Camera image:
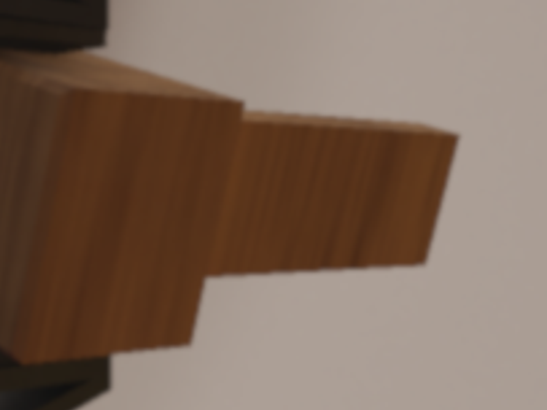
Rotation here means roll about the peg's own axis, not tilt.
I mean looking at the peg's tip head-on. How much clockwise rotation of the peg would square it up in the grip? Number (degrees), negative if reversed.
17
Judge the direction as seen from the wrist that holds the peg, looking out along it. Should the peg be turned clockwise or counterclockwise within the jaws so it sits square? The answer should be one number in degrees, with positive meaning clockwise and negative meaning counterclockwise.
-17
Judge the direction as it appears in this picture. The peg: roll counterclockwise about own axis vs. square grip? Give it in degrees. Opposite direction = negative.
-17
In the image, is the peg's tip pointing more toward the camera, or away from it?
away
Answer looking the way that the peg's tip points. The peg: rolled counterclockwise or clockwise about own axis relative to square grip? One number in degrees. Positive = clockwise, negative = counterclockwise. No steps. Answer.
17
